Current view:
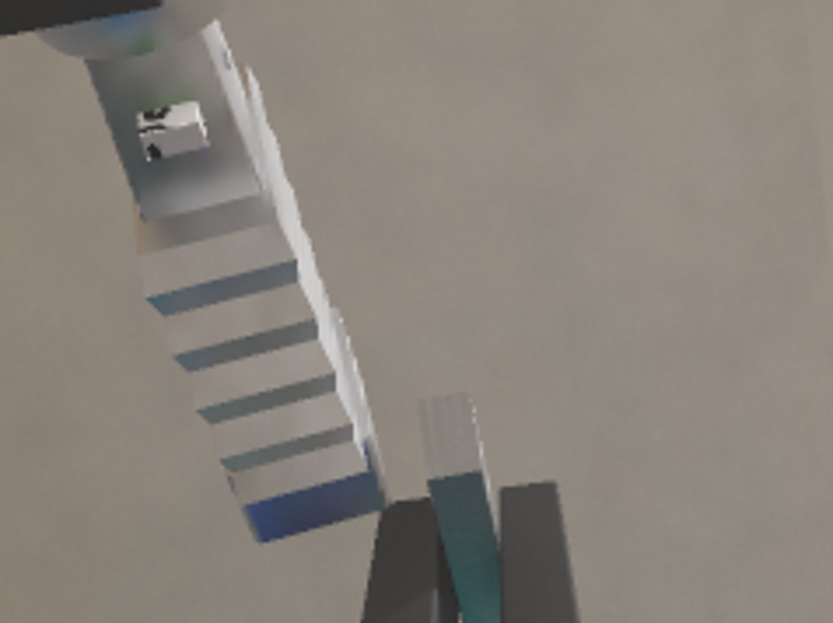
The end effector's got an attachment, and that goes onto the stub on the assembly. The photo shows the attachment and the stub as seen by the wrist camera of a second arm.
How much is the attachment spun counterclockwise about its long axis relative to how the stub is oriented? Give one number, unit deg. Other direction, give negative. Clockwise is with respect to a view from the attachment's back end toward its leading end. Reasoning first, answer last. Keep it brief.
Across its leading end, its midline runs from (245, 474) to (376, 438)
Matched to the stub, that would run from (244, 469) to (377, 442)
So it's rolled about 6° counterclockwise
Answer: +6

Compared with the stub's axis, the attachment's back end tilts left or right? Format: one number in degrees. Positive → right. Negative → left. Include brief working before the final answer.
Leading end at (311, 455)
50 mm back along its center line: (166, 71)
If it were straight, that would be at (182, 53)
The difference has a component of 18.4 px left
At about 10.64 px/mm, that's 18.4 / 10.64 = 1.7 mm
Its back end leans asin(1.7 / 50) = 2° that way, so its leading end points right
Answer: -2

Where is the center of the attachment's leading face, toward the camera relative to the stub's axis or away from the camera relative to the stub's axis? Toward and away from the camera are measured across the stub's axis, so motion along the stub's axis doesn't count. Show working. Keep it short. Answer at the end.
Leading end at (311, 455), stub at (448, 433)
Gap along the axis ≈ 3.1 mm
Pushed straight on, it lands at (317, 475)
Its miss has a component of 8.5 px toward the camera
Scale that way ≈ 4.73 px/mm
Offset = 8.5 / 4.73 = 1.8 mm
Answer: toward

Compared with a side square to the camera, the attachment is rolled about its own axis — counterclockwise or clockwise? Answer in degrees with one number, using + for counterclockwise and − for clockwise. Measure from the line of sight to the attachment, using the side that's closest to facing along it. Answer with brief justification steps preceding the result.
Across its leading end, its midline runs from (245, 474) to (376, 438)
Square to the camera, that would run from (246, 478) to (374, 433)
So it's rolled about 6° clockwise
Answer: -6

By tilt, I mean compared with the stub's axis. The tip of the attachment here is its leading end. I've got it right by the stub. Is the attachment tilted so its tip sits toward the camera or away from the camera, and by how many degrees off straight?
Tip away from the camera, 4°

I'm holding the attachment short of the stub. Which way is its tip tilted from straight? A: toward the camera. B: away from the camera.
B
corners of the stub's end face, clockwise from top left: (417, 400), (469, 390), (482, 469), (425, 480)
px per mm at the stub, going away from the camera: 4.7
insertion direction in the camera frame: [0.09, 0.74, 0.67]
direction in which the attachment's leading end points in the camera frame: [0.11, 0.68, 0.72]
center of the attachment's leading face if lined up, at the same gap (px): (444, 413)
